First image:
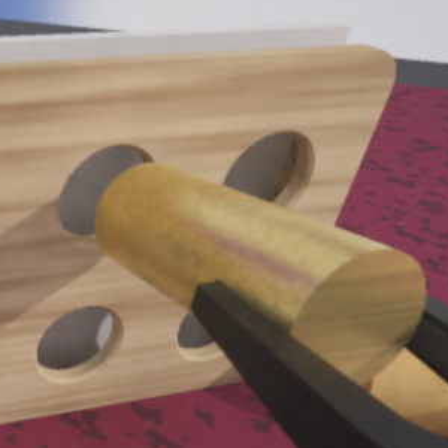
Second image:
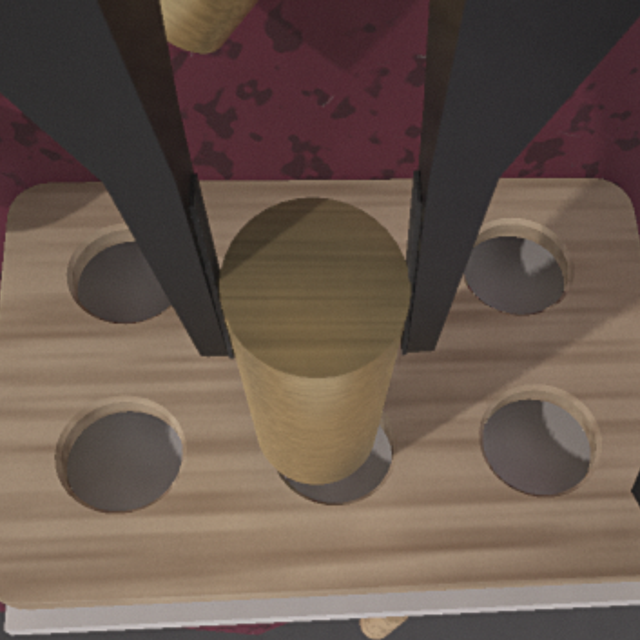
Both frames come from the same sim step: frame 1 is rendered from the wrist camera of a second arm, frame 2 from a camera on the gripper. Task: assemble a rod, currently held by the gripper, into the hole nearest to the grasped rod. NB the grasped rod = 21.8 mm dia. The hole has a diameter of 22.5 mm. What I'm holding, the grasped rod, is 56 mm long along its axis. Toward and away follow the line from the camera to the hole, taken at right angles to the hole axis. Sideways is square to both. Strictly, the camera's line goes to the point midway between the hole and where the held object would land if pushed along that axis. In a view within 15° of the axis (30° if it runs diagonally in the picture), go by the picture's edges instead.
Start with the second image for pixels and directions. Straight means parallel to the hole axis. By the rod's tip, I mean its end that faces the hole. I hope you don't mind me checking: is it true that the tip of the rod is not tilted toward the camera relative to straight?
Yes
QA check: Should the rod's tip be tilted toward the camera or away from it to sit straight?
The tip should be tilted 10° toward the camera.
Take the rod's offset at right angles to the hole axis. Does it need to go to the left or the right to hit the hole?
right
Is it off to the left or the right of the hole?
left
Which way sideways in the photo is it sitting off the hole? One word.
left
